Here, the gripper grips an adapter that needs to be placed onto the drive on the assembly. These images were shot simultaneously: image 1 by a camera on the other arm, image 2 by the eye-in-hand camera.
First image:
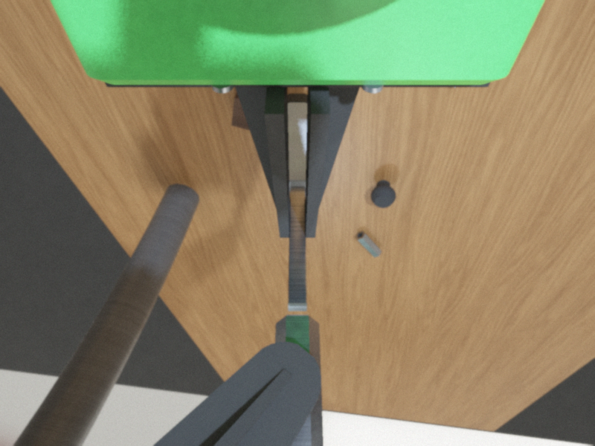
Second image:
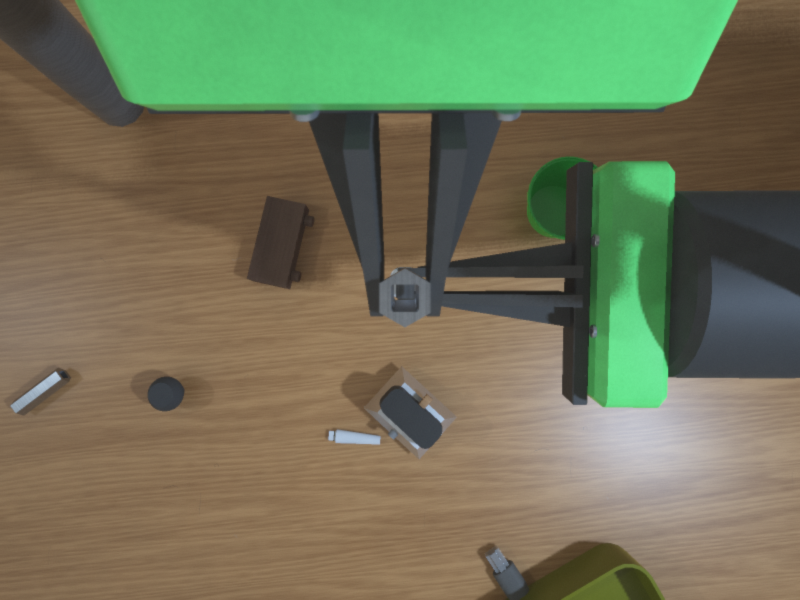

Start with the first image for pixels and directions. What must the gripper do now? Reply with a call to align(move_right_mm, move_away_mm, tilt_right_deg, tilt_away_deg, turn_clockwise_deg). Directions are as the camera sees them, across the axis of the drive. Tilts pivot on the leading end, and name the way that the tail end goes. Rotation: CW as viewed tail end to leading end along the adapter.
align(0.0, 0.0, 0, 0, 0)
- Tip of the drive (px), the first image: (297,307)
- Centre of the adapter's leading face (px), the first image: (297,322)
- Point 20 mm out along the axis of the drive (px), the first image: (297,367)
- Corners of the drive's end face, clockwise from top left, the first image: (287,302), (307,302), (306,311), (288,311)
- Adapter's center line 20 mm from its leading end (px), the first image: (297,386)
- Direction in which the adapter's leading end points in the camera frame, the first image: [0.00, -0.79, 0.61]
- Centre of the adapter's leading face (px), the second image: (405,289)
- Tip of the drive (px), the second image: (405,288)
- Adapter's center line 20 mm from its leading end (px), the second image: (405,293)
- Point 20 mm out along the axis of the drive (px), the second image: (405,291)
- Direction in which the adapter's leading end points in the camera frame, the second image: [0.01, -0.07, 1.00]
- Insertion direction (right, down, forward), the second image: [0.01, -0.07, 1.00]
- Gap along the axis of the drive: 5.5 mm
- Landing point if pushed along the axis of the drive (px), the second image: (405,288)
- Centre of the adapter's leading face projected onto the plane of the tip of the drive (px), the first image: (297,307)
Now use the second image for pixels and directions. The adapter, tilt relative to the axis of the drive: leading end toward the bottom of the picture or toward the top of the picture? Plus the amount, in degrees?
0°
